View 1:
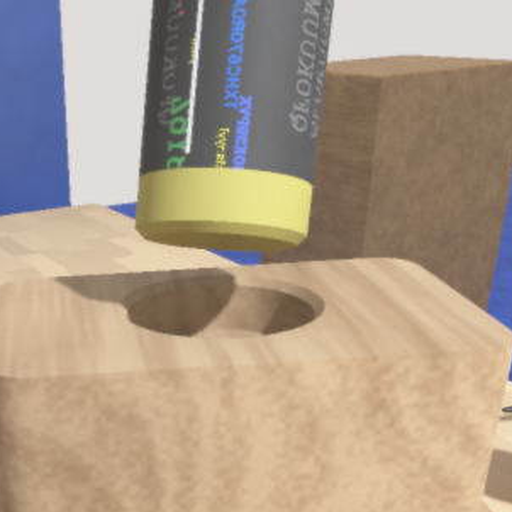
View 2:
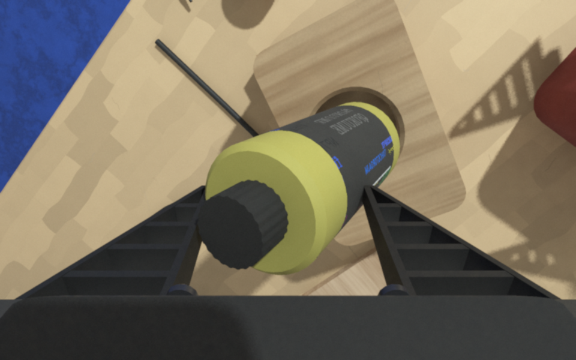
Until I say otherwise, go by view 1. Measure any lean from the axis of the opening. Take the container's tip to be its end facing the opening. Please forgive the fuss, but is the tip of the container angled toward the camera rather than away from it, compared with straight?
Yes
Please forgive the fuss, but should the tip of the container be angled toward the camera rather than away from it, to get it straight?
No
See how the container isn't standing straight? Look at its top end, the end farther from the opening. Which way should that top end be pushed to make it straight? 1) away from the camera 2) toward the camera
2
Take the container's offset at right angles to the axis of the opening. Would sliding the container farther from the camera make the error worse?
No
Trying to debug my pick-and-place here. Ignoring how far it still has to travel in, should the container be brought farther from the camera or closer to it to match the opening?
Farther
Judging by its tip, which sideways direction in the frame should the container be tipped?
Right
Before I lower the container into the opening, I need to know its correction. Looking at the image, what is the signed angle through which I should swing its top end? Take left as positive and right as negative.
4°
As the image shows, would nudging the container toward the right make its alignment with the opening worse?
No
